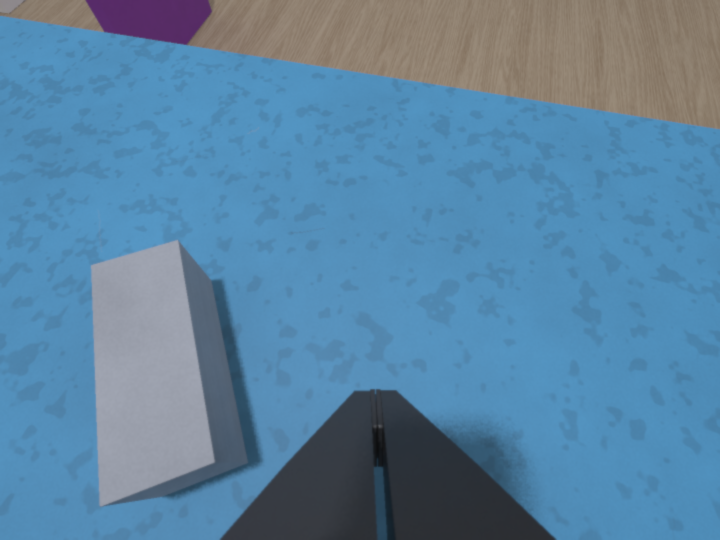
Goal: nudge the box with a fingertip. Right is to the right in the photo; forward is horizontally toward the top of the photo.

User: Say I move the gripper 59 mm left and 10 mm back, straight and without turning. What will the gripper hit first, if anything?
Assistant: The box

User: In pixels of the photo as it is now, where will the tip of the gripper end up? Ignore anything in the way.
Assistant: (178, 444)

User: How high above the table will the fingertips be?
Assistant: 15 mm
